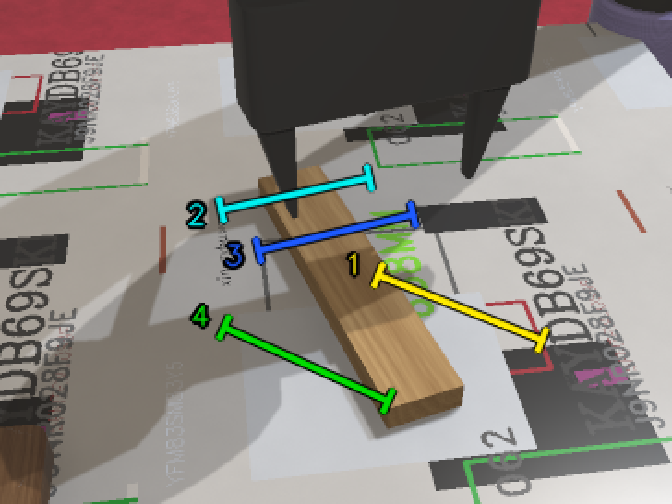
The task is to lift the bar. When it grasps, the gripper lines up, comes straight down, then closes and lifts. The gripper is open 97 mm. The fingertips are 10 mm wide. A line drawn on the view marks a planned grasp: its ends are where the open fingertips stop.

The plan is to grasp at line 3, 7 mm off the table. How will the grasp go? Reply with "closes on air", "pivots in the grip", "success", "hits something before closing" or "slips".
success
